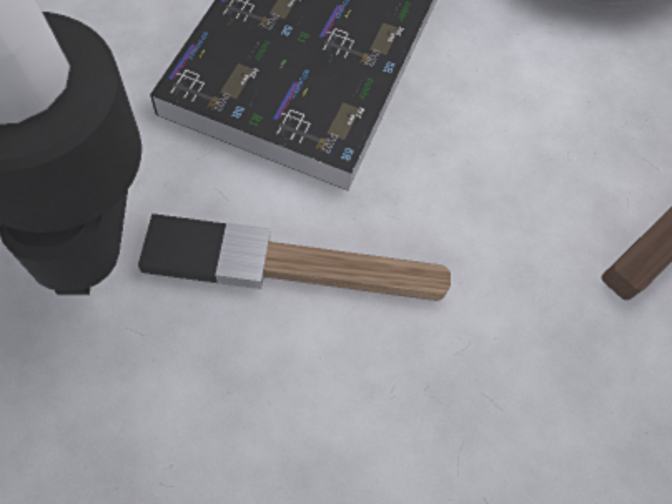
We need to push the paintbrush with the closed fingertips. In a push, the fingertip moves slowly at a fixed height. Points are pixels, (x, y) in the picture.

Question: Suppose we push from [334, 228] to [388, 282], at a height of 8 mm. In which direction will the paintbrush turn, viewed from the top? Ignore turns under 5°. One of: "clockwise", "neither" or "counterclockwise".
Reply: clockwise
